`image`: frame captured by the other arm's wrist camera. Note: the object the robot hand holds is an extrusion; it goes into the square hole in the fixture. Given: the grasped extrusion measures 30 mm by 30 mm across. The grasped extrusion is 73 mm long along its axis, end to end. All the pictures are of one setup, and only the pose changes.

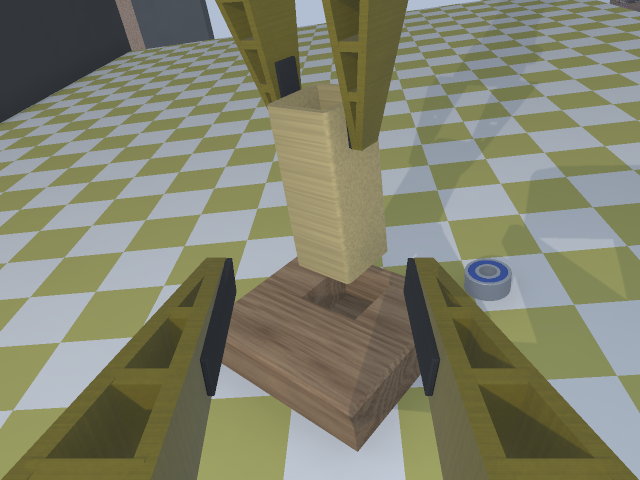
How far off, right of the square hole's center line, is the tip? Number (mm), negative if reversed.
0.0

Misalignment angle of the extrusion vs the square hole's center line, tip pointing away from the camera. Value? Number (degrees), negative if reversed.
0.0

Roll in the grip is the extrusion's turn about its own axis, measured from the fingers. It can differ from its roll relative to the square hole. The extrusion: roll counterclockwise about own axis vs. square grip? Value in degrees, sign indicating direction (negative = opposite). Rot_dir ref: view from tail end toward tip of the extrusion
0.0

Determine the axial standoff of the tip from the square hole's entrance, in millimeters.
19.1 mm

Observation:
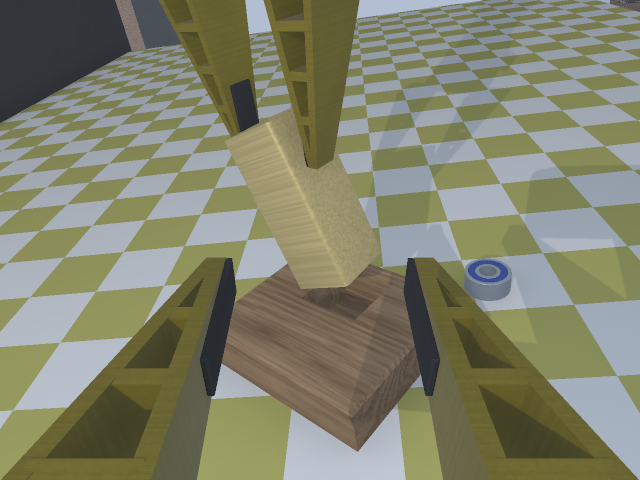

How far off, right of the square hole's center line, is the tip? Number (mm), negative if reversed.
-1.8

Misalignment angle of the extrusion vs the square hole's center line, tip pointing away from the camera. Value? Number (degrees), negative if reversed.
-13.3

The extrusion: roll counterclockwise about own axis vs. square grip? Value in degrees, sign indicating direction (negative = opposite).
+5.3

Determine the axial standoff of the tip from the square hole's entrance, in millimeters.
14.0 mm

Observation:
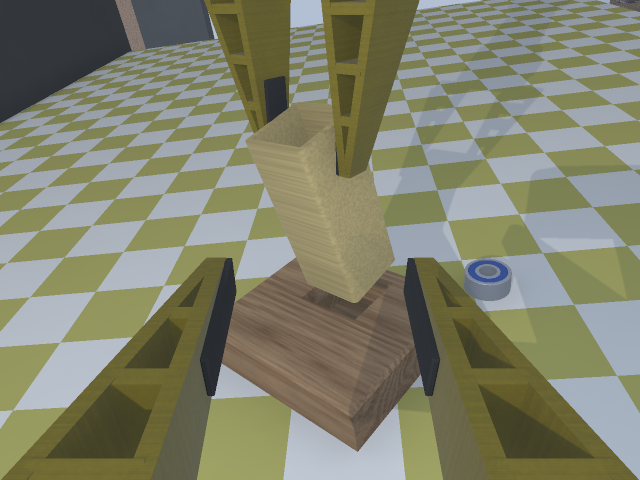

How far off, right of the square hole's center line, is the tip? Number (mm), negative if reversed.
+2.5

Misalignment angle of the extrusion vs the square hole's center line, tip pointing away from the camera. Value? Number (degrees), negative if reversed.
+6.2

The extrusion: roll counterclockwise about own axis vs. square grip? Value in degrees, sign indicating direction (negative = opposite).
-2.7

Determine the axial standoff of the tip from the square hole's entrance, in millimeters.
15.7 mm

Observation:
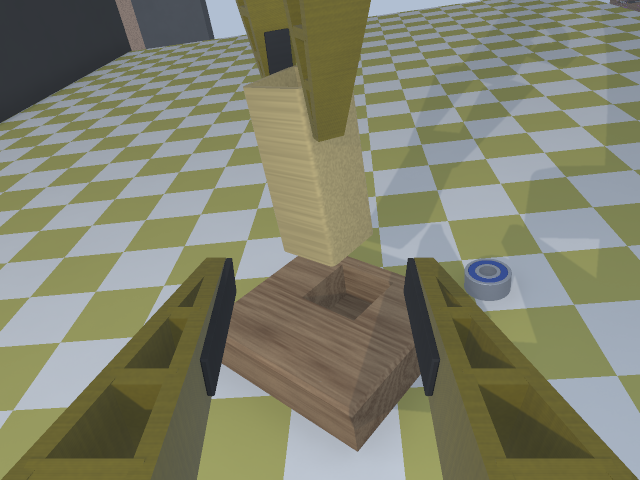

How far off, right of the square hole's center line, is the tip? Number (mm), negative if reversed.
-5.4

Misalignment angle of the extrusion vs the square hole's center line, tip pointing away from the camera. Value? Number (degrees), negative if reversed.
-1.1

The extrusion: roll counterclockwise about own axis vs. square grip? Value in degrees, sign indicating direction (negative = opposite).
+25.5

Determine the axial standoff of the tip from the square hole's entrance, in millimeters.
27.0 mm

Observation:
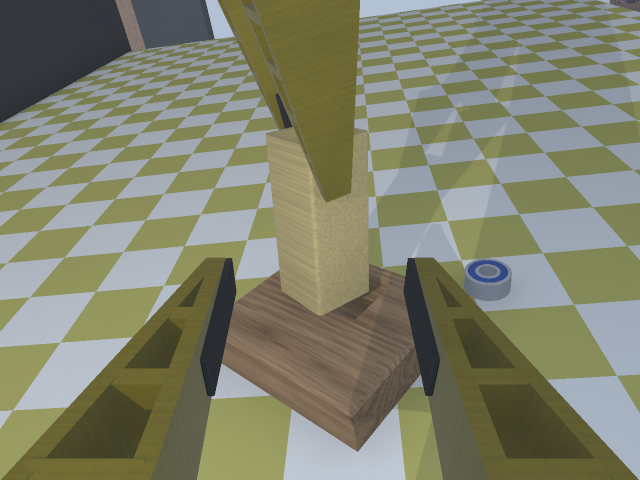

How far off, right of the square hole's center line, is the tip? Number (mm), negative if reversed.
-10.5

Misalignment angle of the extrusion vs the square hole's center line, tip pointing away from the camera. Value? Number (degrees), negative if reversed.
-5.3

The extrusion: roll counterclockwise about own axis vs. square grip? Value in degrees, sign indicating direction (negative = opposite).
+19.7

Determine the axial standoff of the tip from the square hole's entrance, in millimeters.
5.3 mm

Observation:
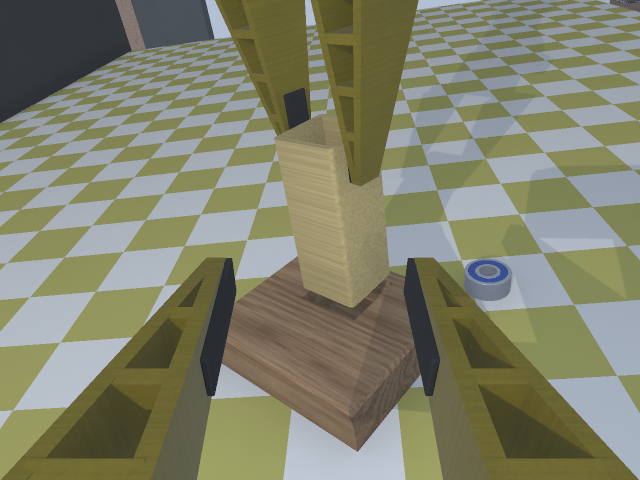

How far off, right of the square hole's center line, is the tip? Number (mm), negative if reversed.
+0.2

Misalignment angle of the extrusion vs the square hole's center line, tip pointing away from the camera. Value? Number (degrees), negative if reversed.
+0.1

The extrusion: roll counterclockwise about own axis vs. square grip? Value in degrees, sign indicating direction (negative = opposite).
+7.9

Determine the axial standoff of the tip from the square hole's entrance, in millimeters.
6.0 mm

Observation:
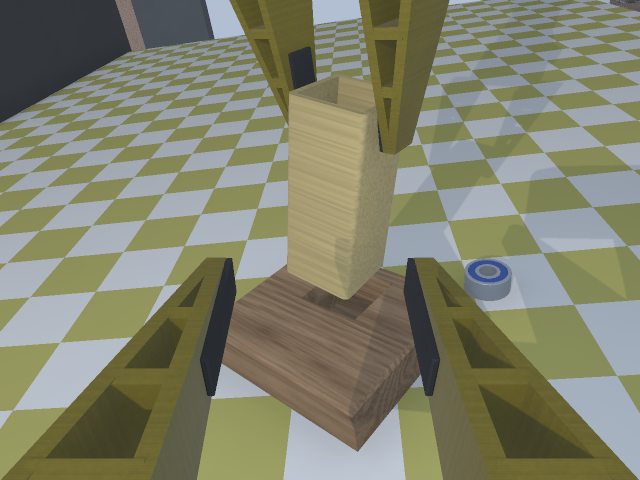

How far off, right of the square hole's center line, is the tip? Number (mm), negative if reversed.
-3.8

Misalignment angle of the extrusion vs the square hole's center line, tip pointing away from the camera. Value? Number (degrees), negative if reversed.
+3.4

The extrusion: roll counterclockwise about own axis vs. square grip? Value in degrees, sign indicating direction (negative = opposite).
+5.8

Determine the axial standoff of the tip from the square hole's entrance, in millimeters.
26.2 mm

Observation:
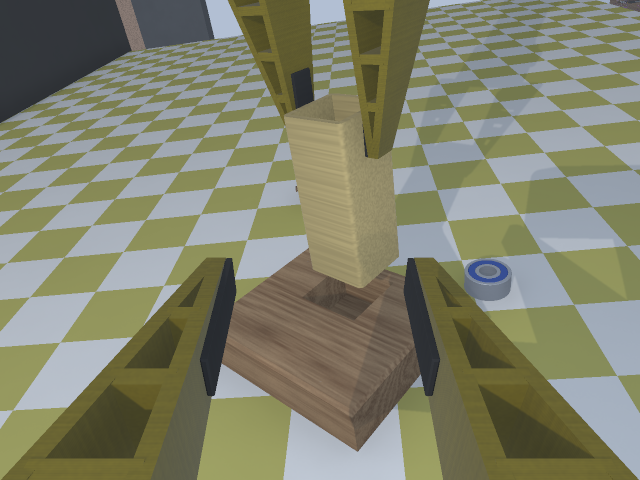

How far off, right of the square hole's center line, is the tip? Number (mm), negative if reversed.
+5.5

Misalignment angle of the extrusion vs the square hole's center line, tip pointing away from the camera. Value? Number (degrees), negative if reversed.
-0.3

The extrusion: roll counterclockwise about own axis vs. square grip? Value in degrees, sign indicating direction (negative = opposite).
-3.3

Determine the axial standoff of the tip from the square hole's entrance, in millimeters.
13.1 mm
